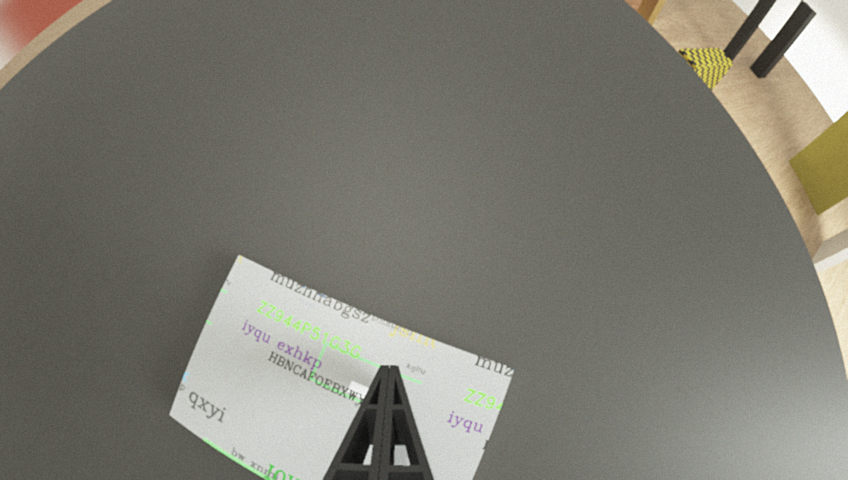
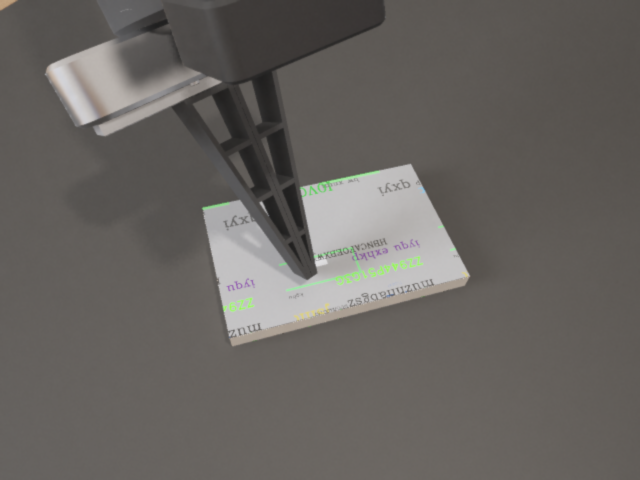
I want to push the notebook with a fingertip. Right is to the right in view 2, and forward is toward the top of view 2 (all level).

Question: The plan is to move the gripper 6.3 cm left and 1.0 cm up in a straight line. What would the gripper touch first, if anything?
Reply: Nothing
